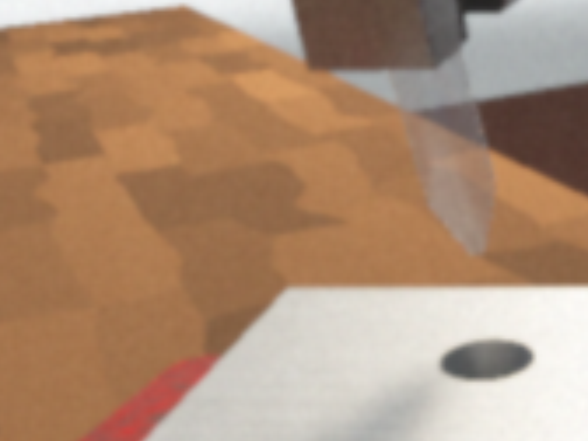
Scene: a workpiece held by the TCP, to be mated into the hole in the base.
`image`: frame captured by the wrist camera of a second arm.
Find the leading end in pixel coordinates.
(477, 251)
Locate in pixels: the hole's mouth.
(487, 359)
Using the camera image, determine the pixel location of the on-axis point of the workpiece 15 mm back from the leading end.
(450, 155)
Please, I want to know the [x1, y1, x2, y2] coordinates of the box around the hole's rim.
[438, 338, 536, 381]
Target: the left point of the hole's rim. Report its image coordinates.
(438, 363)
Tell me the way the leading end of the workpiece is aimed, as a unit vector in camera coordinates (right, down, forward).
[0.25, 0.92, 0.31]
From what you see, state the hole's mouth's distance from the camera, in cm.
15.0 cm
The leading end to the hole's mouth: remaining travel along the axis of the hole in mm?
11 mm
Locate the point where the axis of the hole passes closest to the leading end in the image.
(480, 286)
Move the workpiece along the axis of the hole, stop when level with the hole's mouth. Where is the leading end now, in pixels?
(483, 319)
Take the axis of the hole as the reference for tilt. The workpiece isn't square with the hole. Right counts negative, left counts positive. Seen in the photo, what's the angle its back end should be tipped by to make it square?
-10°
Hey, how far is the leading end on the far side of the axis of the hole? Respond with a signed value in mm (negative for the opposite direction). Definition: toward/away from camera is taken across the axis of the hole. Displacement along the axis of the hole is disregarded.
14
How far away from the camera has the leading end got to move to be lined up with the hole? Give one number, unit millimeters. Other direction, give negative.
-14
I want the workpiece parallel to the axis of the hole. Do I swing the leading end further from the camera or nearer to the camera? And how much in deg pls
3° further
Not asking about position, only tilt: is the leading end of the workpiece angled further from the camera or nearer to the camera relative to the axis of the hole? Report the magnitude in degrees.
3° nearer
